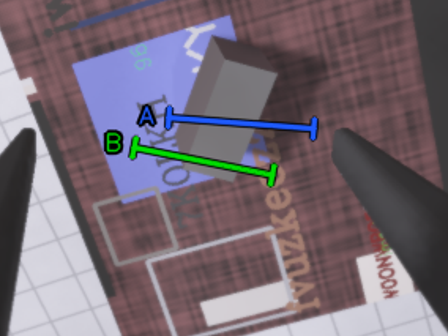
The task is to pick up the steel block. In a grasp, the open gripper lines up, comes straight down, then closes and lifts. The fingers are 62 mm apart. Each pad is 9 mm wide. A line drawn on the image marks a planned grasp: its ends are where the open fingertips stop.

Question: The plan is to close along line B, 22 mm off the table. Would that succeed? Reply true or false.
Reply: true
